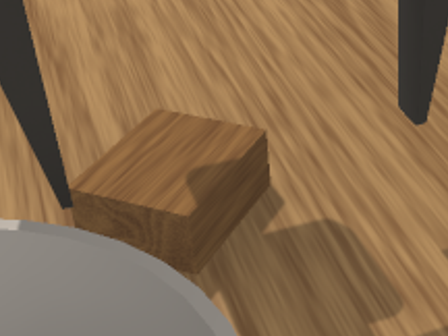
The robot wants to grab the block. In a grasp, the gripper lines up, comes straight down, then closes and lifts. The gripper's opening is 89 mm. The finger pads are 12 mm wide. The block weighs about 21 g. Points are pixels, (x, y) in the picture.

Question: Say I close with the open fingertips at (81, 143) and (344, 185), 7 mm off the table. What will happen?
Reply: It's held firmly, and lifts cleanly.
